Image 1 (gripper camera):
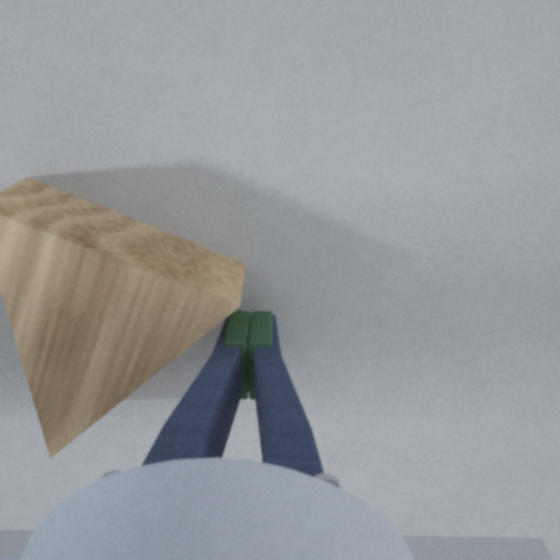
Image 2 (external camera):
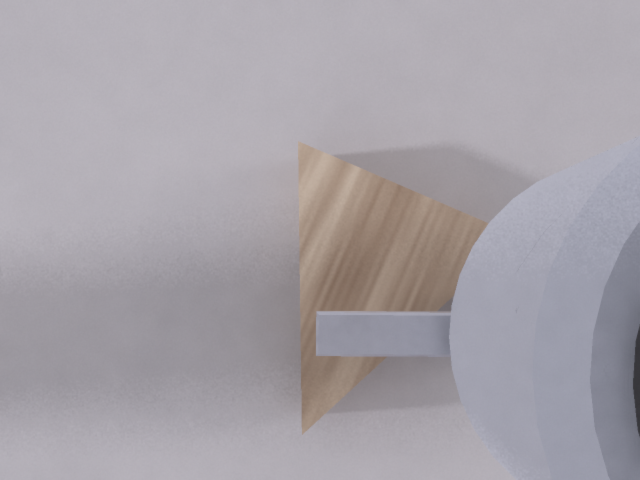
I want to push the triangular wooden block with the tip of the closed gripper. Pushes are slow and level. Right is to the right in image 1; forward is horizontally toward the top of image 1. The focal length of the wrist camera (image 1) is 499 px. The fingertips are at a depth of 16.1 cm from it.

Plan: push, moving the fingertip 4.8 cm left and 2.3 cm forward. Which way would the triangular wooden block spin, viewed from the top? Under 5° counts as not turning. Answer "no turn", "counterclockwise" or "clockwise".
counterclockwise
